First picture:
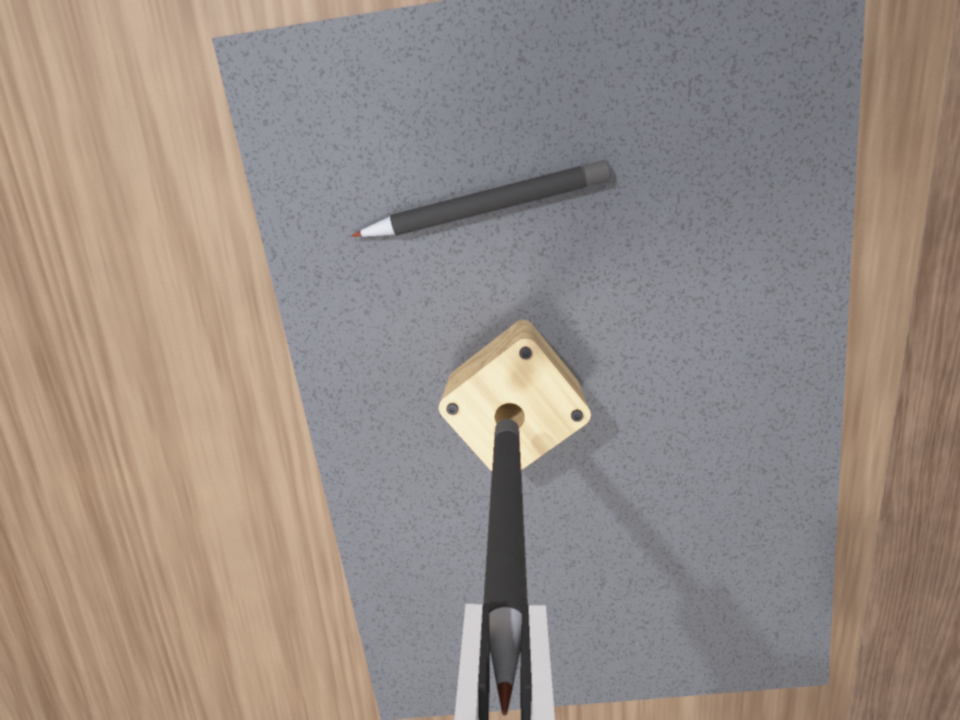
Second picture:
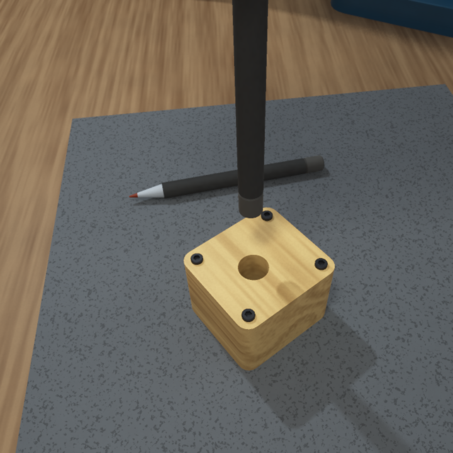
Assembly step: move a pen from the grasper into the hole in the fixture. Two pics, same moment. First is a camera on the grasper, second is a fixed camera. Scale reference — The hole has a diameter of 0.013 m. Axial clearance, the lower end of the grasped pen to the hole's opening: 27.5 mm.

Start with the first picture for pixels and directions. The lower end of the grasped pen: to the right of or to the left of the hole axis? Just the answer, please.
Left
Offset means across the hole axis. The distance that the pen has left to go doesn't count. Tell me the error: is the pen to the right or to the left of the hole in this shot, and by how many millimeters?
To the left, 1.0 millimeters
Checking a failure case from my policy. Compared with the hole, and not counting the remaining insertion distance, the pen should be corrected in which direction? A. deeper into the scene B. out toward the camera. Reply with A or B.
A
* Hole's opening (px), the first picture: (509, 417)
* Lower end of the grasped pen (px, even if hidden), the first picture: (507, 429)
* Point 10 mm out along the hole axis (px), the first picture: (509, 426)
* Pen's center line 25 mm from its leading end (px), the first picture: (506, 461)
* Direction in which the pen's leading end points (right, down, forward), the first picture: [0.02, -0.29, 0.96]
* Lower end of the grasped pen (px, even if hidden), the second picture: (250, 211)
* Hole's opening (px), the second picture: (253, 267)
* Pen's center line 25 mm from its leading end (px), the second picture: (250, 161)
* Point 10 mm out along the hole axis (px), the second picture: (253, 252)
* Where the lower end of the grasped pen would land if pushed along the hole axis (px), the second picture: (250, 254)
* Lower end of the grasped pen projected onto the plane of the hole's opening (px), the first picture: (507, 402)
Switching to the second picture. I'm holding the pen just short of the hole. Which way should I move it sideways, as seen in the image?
Right.
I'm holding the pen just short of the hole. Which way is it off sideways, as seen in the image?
Left.
